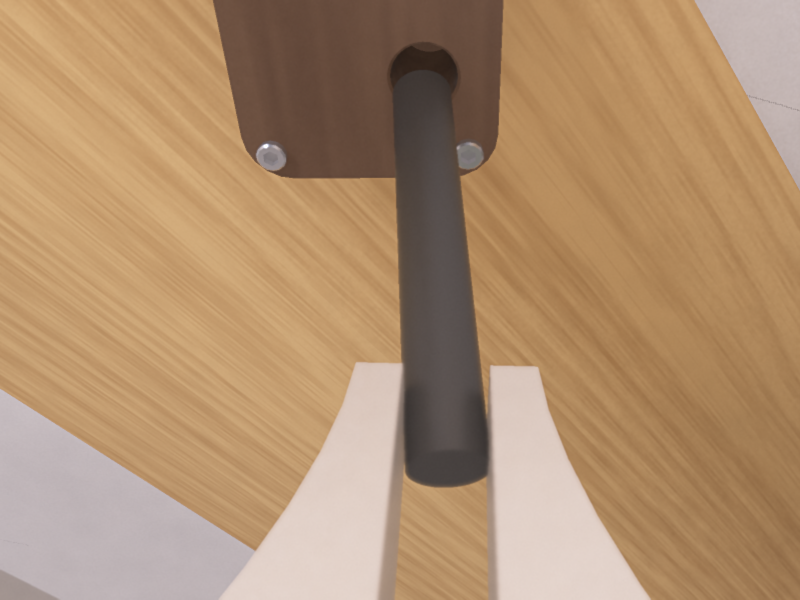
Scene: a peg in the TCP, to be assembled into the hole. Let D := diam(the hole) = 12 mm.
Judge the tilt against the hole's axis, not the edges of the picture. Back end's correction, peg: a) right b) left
b
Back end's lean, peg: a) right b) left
a
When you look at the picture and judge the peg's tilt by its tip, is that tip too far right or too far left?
The tip is too far left.
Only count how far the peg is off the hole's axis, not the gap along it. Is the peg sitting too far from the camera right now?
Yes
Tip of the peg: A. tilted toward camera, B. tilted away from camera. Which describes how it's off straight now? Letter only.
A
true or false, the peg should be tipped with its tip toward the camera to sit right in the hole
false
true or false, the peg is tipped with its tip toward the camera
true
